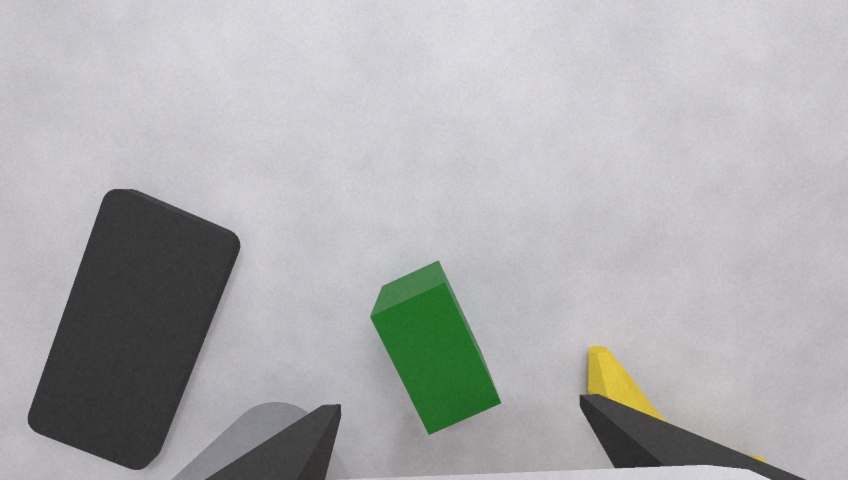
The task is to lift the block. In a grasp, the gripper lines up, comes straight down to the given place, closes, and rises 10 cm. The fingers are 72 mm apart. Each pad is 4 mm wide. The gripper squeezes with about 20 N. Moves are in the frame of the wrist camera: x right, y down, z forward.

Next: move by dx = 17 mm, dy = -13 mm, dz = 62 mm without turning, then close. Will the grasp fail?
Yes

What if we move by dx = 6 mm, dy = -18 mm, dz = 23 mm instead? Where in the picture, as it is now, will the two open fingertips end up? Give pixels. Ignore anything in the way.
(372, 330) and (571, 323)

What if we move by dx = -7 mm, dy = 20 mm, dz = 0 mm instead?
(316, 475) and (555, 466)

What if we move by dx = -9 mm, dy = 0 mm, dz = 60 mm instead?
(349, 351) and (507, 345)
